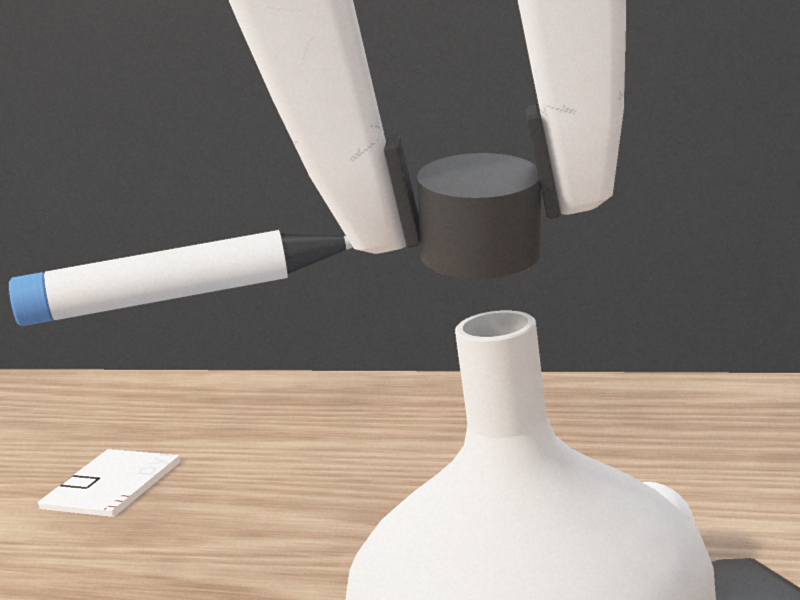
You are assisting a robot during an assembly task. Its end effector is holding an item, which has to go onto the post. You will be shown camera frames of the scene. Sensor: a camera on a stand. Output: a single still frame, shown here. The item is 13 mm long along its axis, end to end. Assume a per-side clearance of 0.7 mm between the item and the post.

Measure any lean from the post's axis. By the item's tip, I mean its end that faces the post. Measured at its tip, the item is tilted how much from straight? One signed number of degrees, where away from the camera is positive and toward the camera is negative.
+6.4°

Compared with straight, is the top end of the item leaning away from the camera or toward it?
Toward

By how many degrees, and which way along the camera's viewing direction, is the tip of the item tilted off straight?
6.4° away from the camera

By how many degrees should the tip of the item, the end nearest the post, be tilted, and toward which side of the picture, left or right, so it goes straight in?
5.4° to the right

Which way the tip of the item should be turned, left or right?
It should be turned to the right.

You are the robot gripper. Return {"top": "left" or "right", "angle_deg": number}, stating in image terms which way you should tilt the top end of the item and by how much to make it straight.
{"top": "left", "angle_deg": 5.4}

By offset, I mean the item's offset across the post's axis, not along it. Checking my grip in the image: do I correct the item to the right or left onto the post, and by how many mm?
Right, 1 mm

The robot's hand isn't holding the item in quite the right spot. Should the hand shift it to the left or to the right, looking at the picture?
It should shift it to the right.
